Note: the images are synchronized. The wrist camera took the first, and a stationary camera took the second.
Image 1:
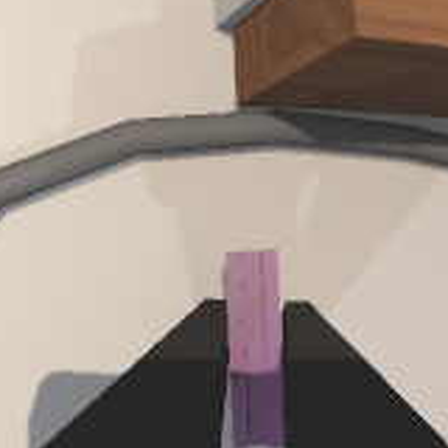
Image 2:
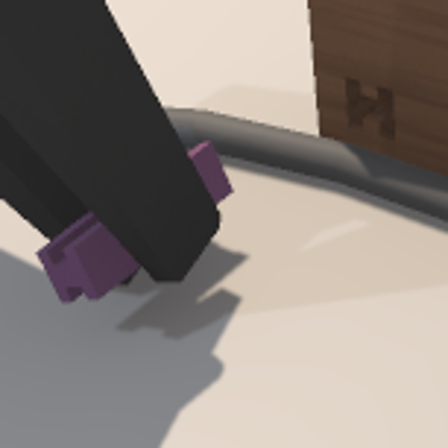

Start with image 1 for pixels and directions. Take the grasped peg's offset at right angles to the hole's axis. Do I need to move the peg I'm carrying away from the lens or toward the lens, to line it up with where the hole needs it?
I need to move it away from the lens.

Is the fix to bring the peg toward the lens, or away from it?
Away from the lens, 6 mm.

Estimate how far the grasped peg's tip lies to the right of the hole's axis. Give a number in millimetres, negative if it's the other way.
-12

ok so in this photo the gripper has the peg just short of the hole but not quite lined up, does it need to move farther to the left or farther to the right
farther to the right

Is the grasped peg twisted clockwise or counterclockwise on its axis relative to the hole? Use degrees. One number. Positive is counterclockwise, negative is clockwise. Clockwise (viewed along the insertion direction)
+23

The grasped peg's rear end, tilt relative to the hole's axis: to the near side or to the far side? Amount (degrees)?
0°

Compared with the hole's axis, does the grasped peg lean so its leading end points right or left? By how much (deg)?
0°

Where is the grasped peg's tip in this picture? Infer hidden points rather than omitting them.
[251, 251]

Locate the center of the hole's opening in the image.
[311, 97]

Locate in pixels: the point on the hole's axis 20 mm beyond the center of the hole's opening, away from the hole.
[317, 203]

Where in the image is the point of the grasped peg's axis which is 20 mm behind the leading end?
[256, 364]

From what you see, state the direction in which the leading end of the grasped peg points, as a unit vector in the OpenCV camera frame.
[-0.04, -1.00, 0.04]

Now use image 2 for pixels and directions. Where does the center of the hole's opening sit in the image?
[370, 108]

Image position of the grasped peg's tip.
[203, 169]

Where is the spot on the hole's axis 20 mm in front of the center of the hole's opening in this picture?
[301, 165]

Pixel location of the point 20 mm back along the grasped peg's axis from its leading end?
[126, 230]

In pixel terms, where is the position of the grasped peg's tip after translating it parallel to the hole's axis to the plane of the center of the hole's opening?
[304, 90]

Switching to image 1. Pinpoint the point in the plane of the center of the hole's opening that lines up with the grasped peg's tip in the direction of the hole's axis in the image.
[244, 93]

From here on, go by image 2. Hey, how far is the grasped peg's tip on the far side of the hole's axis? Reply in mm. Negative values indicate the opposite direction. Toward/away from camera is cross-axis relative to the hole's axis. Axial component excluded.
+10

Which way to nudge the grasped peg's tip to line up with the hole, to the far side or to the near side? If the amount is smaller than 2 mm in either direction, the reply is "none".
Near side
